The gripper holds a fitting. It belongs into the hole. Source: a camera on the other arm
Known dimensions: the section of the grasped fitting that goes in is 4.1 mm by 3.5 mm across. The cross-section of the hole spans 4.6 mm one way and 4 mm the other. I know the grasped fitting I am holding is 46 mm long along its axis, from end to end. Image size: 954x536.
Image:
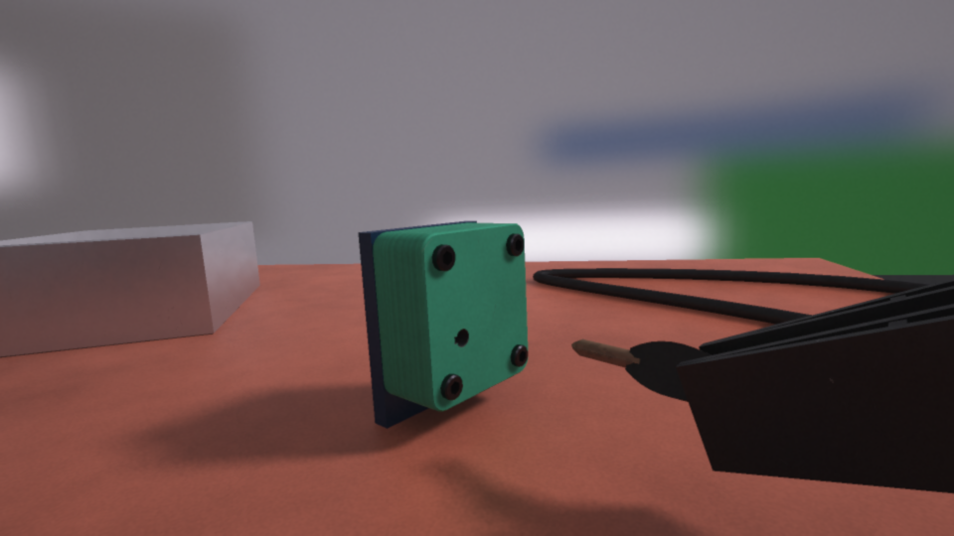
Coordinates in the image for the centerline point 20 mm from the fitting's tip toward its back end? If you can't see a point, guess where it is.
(663,367)

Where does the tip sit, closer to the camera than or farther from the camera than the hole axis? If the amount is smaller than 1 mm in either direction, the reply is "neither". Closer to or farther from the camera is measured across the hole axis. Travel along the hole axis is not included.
farther

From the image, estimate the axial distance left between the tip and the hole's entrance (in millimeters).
25.1 mm

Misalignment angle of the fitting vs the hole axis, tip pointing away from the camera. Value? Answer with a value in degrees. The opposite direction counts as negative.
7

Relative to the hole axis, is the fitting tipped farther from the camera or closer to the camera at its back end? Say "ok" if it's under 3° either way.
closer

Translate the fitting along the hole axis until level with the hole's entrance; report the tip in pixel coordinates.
(484,328)

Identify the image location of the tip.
(574,345)

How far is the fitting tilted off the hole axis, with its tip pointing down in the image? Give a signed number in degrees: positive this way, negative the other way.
-3

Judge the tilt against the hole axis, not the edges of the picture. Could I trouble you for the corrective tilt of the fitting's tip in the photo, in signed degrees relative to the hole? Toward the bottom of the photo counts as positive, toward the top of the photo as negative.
+3°

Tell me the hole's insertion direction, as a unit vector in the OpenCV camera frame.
[-0.75, -0.07, 0.65]

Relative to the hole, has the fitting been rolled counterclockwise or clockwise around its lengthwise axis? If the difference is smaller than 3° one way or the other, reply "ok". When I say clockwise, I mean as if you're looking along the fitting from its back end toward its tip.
clockwise

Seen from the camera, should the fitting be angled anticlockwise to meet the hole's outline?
Yes

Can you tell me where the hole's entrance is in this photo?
(462,337)

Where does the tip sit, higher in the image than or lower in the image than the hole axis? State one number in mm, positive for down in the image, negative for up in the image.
-3.2

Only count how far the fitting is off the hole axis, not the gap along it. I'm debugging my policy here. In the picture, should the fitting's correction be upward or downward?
Downward

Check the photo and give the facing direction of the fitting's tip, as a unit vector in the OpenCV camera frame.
[-0.66, -0.09, 0.75]

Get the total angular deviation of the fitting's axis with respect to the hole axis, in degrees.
8°
